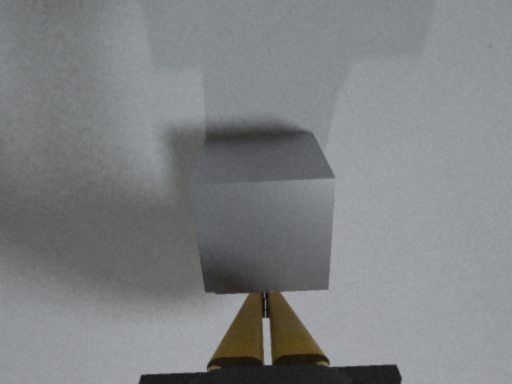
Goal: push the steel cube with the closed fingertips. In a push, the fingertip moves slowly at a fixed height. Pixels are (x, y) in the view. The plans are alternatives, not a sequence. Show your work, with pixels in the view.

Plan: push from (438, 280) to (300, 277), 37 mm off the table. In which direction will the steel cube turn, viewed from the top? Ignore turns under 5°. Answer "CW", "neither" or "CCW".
Center of mass: (262, 208)
Looking along the push, its line passes 23 mm left of the center of mass.
Pushing on the left turns it clockwise.
Answer: CW

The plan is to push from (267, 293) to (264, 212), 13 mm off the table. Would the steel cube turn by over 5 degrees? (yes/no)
Center of mass: (262, 208)
Looking along the push, its line passes 1 mm right of the center of mass.
That leaves almost no lever to turn it.
Answer: no

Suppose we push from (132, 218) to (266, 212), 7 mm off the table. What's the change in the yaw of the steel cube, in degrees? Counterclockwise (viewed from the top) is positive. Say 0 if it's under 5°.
Center of mass: (262, 208)
Looking along the push, its line passes 12 mm right of the center of mass.
Pushing on the right turns it counterclockwise.
Answer: 22

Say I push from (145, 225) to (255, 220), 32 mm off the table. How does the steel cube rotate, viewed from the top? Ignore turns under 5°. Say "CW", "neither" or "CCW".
Center of mass: (262, 208)
The line of the push goes through the center of mass.
That leaves almost no lever to turn it.
Answer: neither

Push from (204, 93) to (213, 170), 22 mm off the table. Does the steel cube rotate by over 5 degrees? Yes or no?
Center of mass: (262, 208)
Looking along the push, its line passes 18 mm right of the center of mass.
Pushing on the right turns it counterclockwise.
Answer: Yes

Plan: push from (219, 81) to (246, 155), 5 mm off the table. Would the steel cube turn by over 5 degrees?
Center of mass: (262, 208)
Looking along the push, its line passes 1 mm right of the center of mass.
That leaves almost no lever to turn it.
Answer: No.

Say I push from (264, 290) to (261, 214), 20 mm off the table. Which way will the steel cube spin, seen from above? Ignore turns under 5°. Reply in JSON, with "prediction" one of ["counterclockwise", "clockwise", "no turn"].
Center of mass: (262, 208)
Looking along the push, its line passes 1 mm left of the center of mass.
That leaves almost no lever to turn it.
Answer: {"prediction": "no turn"}

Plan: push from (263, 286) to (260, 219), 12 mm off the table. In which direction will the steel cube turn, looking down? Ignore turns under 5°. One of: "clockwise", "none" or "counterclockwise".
Center of mass: (262, 208)
Looking along the push, its line passes 1 mm left of the center of mass.
That leaves almost no lever to turn it.
Answer: none
